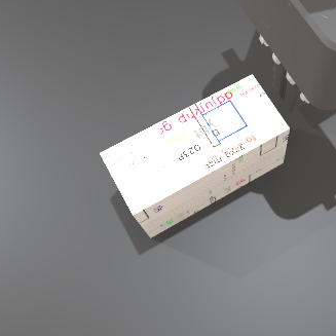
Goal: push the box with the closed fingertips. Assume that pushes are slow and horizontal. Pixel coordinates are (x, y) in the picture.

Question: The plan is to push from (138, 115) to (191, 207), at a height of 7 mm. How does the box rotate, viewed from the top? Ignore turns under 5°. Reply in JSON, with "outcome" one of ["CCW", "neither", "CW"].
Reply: {"outcome": "CCW"}
